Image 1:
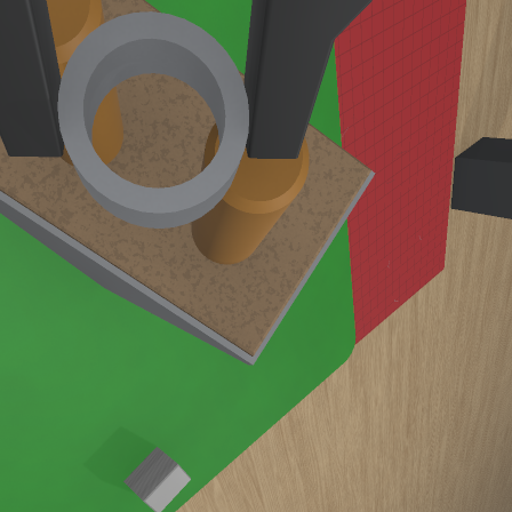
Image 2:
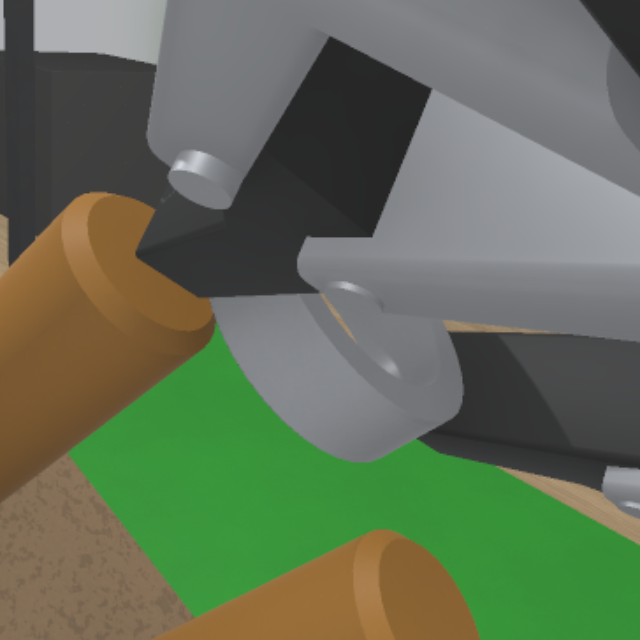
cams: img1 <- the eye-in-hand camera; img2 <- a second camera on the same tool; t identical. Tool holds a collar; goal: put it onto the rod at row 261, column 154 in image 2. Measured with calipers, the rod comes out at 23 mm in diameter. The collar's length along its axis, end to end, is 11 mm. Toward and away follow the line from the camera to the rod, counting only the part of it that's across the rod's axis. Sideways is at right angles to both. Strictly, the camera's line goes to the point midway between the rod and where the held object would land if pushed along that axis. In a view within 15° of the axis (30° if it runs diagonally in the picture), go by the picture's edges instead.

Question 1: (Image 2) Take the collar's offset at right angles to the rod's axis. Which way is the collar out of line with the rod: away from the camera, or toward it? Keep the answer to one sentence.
It is out of line away from the camera.
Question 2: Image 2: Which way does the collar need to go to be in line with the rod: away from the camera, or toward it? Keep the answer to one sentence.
It needs to go toward the camera.
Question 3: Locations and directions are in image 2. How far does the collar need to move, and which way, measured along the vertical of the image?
19 mm toward the top
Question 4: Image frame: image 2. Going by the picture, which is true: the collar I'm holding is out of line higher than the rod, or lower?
lower
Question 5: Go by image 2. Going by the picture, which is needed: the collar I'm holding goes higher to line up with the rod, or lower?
higher
